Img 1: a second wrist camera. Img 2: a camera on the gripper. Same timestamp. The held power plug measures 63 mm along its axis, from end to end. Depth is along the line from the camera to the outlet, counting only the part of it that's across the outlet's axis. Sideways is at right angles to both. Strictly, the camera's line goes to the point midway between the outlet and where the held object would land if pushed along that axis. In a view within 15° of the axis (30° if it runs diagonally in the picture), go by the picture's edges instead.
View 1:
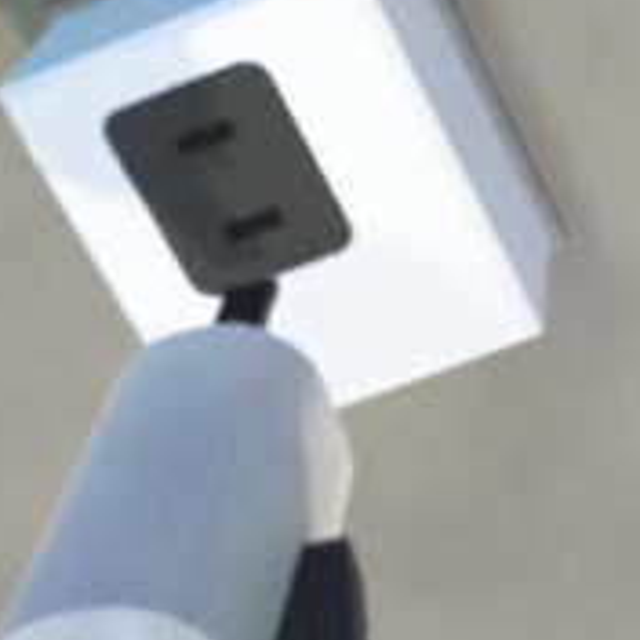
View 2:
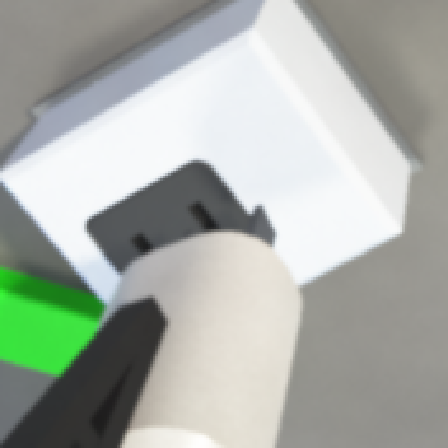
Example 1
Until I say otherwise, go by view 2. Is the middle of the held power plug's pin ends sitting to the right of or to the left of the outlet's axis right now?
right
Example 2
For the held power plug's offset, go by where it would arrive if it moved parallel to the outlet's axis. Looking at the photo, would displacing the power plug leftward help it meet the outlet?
Yes
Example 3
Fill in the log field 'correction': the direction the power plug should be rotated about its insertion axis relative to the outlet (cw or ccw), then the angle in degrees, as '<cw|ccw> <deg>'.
ccw 10
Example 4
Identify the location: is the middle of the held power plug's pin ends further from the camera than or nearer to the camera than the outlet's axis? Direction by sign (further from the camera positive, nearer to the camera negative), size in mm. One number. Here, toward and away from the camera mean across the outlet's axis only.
-12.5
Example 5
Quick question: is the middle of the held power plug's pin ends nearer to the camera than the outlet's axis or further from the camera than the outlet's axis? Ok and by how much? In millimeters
nearer, 12.5 mm
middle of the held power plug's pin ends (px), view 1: (271, 331)
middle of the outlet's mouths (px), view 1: (229, 182)
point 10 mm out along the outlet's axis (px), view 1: (210, 223)
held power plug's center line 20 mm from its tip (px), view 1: (233, 438)
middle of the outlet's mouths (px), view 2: (176, 235)
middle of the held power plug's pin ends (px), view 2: (231, 231)
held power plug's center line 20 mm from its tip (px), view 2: (207, 305)
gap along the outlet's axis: 10.9 mm
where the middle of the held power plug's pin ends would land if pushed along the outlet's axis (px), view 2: (244, 196)
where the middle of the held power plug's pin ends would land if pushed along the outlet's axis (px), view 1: (288, 282)
